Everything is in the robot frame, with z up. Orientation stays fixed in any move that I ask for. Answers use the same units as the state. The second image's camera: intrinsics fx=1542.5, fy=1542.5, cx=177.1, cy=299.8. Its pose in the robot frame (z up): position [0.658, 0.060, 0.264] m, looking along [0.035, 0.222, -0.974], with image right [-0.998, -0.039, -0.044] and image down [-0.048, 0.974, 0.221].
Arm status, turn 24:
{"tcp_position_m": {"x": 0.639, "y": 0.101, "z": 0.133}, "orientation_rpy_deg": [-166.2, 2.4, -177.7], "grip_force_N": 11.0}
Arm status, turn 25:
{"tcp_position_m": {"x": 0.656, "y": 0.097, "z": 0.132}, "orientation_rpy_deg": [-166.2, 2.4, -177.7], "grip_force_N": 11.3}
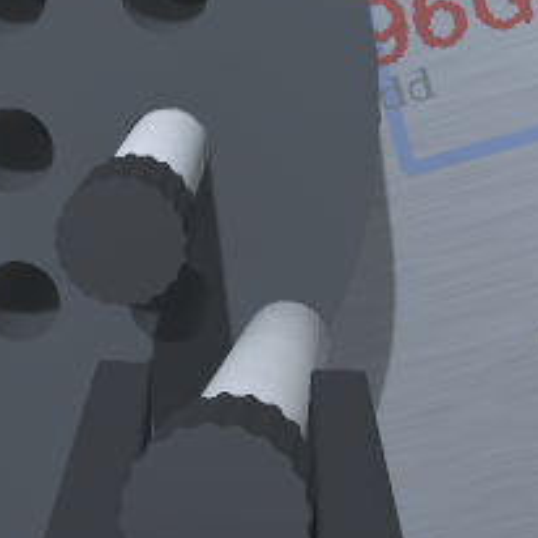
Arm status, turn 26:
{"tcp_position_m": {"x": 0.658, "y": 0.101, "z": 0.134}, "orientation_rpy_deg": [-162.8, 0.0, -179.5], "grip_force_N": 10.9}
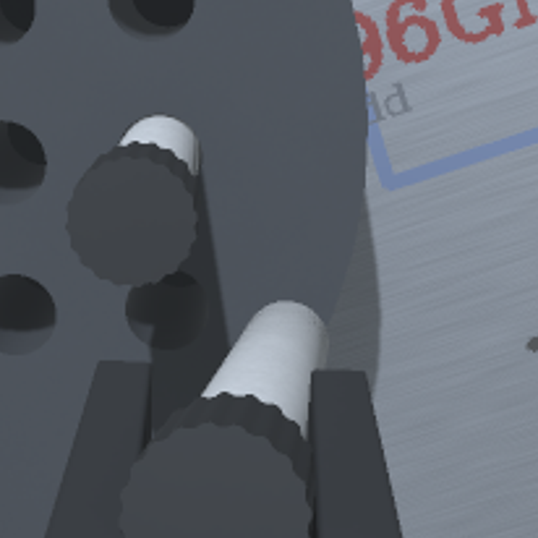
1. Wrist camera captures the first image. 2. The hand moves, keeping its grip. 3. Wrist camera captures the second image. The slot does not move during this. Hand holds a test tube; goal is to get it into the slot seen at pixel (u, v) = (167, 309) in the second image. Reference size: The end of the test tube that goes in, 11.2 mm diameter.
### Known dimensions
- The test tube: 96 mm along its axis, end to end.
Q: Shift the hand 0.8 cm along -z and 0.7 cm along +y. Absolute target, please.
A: {"x": 0.658, "y": 0.108, "z": 0.126}

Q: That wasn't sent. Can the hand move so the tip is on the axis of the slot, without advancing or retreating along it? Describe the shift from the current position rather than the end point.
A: {"x": 0.017, "y": 0.000, "z": 0.000}

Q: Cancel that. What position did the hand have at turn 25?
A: {"x": 0.656, "y": 0.097, "z": 0.132}

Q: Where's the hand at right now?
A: {"x": 0.658, "y": 0.101, "z": 0.134}
